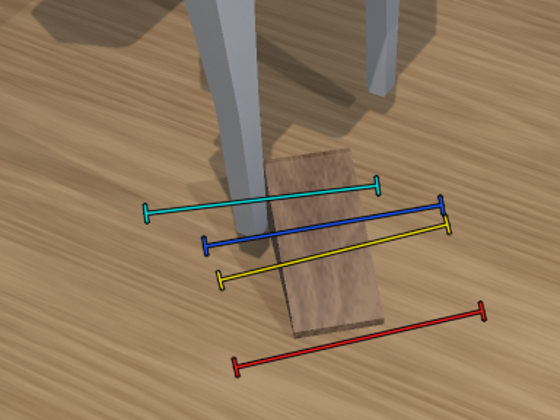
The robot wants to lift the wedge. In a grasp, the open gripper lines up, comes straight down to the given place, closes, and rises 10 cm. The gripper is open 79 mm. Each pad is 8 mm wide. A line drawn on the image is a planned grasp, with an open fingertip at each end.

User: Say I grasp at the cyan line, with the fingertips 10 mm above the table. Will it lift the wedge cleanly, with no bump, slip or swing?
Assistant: No.
